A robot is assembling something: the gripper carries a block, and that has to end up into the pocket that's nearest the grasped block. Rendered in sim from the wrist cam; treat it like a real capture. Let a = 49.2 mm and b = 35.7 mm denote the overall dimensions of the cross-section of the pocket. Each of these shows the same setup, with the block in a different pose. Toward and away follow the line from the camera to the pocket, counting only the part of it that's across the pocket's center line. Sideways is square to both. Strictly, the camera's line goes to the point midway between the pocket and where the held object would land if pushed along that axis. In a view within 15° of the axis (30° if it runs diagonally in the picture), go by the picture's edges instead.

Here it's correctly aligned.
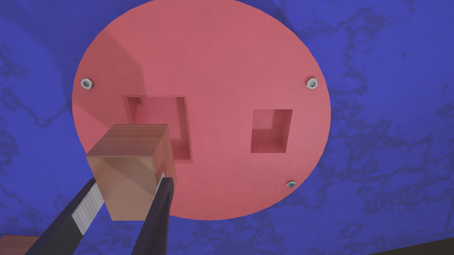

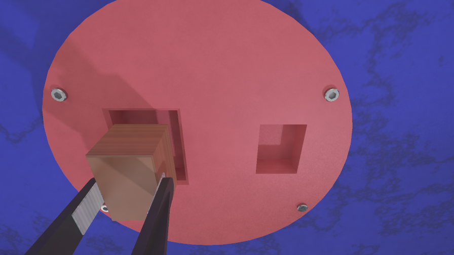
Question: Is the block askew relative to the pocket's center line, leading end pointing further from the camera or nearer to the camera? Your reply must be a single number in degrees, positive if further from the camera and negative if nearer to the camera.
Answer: 0
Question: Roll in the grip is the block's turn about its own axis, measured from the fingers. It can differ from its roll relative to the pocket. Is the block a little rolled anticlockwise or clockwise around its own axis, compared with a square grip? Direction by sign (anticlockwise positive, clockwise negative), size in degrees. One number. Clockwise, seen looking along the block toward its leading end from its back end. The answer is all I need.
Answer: 0
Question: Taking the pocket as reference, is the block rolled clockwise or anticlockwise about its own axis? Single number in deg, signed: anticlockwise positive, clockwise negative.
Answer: 0
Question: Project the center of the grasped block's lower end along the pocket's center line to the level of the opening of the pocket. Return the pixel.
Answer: [149, 154]
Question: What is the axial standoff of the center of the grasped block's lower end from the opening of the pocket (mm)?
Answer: 0.8

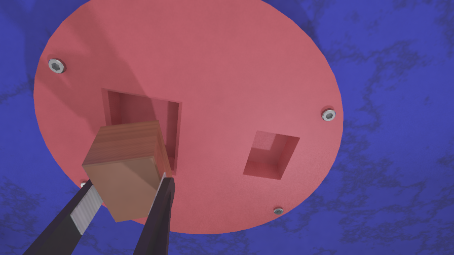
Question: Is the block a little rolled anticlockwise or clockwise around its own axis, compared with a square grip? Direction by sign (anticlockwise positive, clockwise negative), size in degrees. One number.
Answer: 1
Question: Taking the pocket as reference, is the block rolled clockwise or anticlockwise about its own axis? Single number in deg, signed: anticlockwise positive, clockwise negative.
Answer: 12
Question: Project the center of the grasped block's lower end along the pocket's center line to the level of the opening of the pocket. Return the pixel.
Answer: [143, 147]
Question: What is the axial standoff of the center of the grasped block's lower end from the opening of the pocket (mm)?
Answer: 4.4

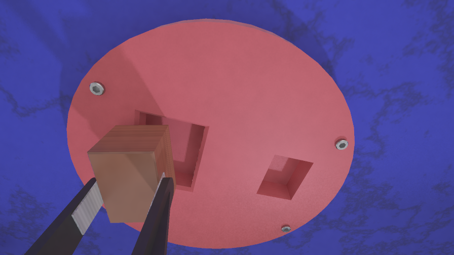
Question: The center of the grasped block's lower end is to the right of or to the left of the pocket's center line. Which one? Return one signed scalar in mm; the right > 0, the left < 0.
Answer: -9.5
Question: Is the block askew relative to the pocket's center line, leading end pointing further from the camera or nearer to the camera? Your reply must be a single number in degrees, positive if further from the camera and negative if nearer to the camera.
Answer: 6
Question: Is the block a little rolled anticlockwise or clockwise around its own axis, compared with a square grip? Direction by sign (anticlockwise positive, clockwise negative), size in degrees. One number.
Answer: 0
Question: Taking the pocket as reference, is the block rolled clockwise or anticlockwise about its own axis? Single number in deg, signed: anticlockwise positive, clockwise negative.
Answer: 14
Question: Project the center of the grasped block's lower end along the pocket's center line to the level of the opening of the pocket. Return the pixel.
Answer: [150, 153]
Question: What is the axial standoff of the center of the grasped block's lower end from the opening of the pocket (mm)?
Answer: 3.5

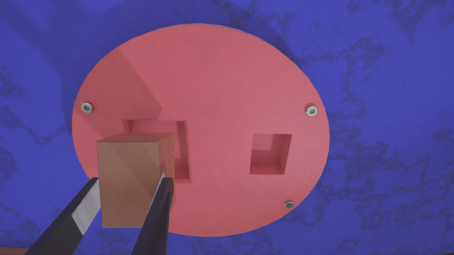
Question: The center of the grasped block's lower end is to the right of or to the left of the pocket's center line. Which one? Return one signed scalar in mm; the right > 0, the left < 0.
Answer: -1.6
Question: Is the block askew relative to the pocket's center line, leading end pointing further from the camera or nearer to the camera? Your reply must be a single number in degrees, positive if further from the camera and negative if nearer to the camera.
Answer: 21
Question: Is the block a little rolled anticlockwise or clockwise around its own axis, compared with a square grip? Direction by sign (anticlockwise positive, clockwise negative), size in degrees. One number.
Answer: 0
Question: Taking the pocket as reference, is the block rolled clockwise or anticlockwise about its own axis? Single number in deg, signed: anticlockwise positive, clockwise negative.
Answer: 1
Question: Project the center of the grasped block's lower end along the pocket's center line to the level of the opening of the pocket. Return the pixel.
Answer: [160, 148]
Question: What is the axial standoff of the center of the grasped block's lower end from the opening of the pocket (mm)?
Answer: 18.9

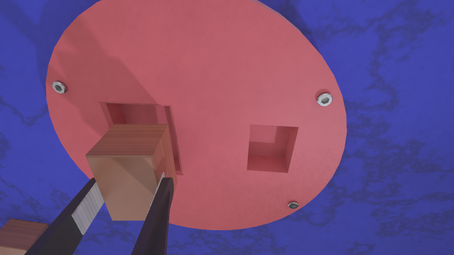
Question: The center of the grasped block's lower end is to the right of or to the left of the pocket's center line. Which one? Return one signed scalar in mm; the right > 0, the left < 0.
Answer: 5.4
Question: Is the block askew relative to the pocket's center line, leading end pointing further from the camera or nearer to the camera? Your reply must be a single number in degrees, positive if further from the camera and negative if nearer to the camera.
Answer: 7
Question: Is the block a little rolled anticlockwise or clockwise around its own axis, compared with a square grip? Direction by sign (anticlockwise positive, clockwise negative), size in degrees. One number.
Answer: 0
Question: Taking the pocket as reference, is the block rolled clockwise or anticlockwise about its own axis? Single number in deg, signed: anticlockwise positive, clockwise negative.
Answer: 0
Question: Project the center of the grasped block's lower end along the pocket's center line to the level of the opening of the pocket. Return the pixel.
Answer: [154, 145]
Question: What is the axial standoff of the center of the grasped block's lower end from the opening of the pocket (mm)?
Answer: 7.9

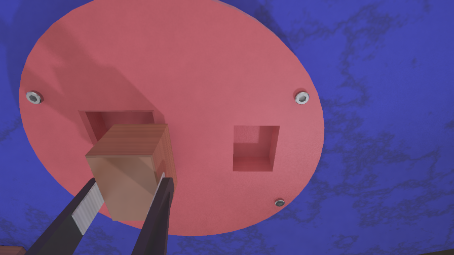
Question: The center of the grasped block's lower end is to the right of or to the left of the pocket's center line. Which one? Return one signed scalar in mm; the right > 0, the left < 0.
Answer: 11.1
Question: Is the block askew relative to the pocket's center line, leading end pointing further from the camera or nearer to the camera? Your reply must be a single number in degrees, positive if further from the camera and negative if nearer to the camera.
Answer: 3
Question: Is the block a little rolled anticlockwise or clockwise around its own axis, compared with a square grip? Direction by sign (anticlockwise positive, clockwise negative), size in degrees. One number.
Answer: 0
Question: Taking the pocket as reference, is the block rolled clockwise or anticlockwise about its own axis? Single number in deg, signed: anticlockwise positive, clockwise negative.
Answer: 0
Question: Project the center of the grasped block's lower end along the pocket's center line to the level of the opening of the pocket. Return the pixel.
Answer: [151, 150]
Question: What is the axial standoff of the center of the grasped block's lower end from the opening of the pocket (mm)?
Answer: 4.0

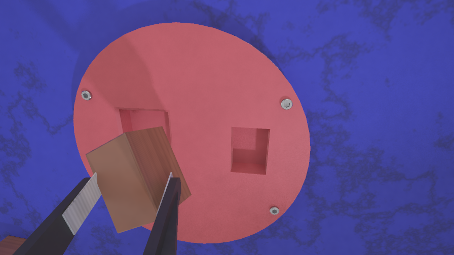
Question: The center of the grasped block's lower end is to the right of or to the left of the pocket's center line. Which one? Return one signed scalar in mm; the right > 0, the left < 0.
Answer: 16.3
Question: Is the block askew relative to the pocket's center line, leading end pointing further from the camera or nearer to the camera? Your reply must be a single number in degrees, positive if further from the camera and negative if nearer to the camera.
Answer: 1
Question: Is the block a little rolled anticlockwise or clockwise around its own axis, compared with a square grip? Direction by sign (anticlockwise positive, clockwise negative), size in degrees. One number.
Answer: 25
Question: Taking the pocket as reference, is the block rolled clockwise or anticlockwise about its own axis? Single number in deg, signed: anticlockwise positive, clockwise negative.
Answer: 29
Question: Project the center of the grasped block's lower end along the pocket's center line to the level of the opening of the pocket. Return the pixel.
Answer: [176, 146]
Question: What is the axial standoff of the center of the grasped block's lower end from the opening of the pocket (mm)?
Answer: 28.8
